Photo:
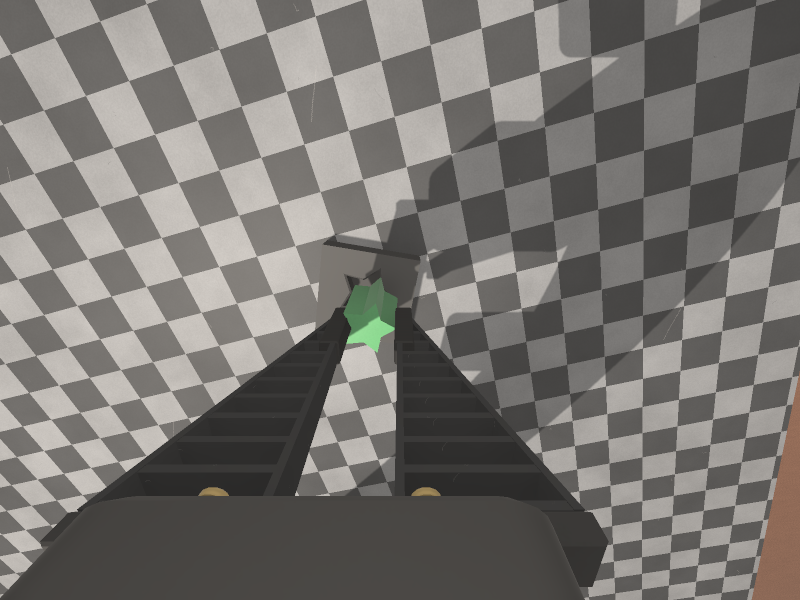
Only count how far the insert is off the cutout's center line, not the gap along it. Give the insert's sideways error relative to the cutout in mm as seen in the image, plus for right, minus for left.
+4.5 mm
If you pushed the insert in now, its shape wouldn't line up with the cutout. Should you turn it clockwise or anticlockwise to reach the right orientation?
Turn it clockwise.
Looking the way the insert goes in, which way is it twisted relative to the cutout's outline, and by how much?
Counterclockwise, 9.7°
